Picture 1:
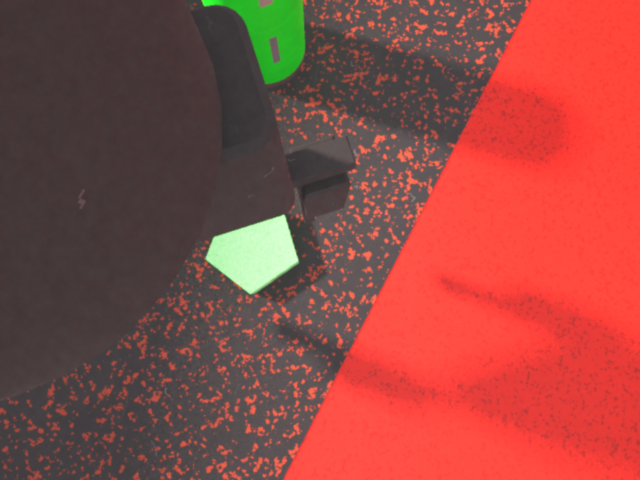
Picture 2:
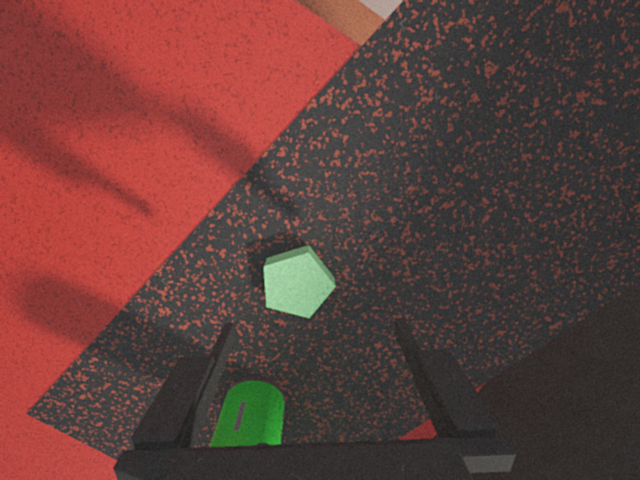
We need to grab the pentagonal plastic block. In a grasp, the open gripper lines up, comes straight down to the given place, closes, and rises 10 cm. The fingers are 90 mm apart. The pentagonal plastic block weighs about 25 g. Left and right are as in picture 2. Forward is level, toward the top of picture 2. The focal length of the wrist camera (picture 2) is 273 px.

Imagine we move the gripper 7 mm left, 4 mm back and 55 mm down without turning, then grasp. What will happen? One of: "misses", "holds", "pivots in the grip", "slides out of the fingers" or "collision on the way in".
holds

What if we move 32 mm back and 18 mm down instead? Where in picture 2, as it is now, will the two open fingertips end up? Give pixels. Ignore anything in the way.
(247, 350) and (382, 346)

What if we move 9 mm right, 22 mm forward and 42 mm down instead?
(262, 261) and (392, 258)
